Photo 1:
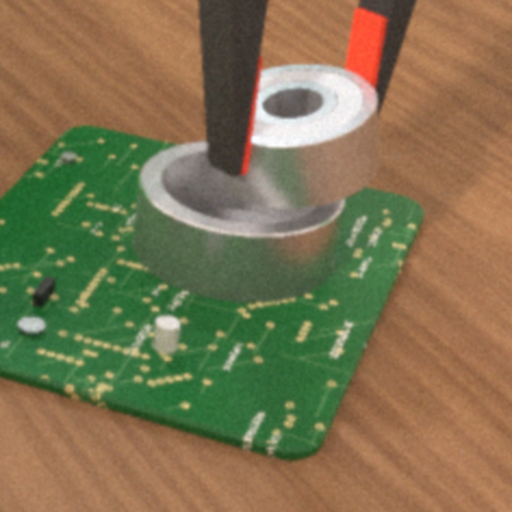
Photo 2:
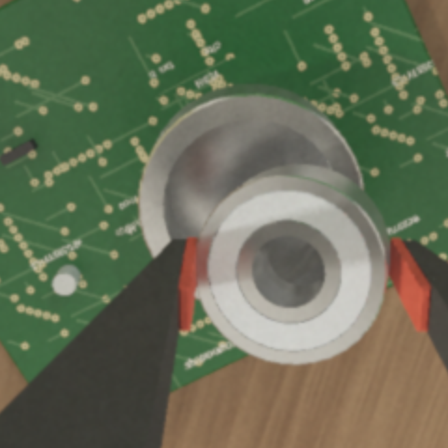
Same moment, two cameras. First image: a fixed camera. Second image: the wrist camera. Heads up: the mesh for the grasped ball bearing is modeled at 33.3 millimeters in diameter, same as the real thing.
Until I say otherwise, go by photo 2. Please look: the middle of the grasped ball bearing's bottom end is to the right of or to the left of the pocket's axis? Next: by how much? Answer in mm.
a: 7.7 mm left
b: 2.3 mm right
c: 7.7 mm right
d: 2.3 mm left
c
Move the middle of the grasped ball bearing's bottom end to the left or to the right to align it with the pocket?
Left
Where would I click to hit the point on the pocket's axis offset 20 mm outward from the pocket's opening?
(254,239)
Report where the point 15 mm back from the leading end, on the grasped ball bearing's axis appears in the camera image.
(288,272)
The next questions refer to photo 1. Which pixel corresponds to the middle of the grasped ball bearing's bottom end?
(298,164)
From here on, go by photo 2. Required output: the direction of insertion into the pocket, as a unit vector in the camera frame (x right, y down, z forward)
[-0.03, -0.30, 0.95]
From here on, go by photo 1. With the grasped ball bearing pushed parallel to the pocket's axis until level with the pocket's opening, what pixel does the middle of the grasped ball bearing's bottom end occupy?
(295,186)
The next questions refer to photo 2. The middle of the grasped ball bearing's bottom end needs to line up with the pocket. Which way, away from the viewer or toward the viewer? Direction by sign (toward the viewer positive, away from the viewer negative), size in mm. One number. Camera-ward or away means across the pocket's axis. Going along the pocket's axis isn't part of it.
+8.6
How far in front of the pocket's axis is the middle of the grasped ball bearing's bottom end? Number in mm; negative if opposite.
-8.6
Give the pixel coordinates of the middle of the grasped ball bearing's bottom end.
(300,252)
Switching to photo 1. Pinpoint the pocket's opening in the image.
(241,184)
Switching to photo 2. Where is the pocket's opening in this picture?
(252,208)
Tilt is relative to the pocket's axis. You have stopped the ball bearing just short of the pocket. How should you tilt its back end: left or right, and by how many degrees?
Right, 11.4°
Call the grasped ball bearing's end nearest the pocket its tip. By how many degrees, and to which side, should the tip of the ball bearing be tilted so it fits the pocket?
11.4° to the left
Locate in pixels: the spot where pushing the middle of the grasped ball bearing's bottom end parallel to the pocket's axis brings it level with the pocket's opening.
(298,244)
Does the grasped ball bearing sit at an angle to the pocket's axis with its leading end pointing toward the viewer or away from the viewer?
Away
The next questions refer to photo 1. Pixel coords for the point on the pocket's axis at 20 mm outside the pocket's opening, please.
(252,99)
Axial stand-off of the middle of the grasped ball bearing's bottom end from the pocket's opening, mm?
5.4 mm
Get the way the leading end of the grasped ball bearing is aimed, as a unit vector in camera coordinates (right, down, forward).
[0.19, 0.83, 0.52]
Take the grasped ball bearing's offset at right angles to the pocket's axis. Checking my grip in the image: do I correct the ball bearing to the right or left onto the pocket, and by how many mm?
Left, 11.3 mm
